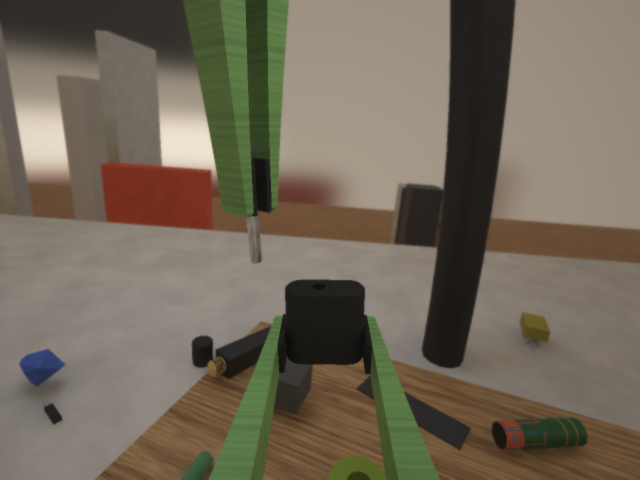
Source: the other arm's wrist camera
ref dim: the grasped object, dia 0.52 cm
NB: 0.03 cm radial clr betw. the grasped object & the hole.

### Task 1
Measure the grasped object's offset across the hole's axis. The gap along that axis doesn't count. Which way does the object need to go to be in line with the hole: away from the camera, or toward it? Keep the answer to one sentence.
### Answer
It needs to go toward the camera.

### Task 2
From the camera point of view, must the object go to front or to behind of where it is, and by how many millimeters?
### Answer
To front, 13 mm
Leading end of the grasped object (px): [256, 261]
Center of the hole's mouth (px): [318, 286]
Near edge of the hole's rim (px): [319, 289]
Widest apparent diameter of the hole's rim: 13 px
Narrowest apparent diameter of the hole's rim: 6 px
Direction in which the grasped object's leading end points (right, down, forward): [0.03, 0.94, 0.34]
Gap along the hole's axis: 7 mm
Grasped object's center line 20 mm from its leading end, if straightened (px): [254, 219]
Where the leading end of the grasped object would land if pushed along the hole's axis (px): [257, 276]
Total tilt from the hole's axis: 2°
